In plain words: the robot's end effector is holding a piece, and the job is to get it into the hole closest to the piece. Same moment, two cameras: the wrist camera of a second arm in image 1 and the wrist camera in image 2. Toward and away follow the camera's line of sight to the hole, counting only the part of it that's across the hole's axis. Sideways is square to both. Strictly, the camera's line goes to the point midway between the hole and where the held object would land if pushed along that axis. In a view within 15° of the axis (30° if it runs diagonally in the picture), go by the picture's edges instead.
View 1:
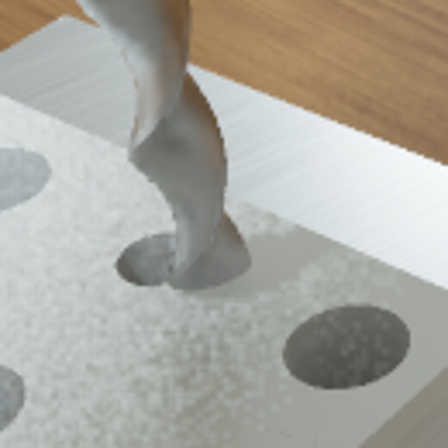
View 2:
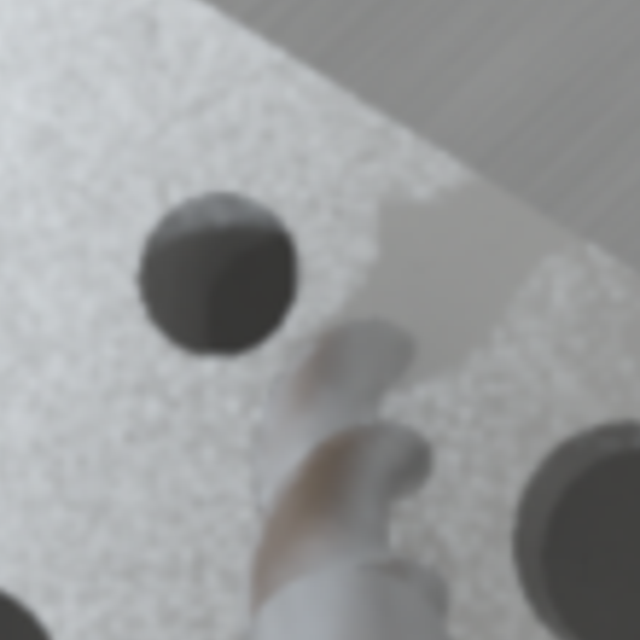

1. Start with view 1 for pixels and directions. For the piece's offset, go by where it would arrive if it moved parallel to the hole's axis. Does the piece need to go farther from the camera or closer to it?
Farther from the camera, by 10.4 mm.
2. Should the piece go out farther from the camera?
Yes
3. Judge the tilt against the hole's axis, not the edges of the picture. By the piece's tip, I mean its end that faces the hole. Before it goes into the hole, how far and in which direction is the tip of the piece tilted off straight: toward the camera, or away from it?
19° away from the camera
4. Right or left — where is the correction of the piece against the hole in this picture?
Left
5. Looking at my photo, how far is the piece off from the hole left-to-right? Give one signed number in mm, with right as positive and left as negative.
+5.9 mm
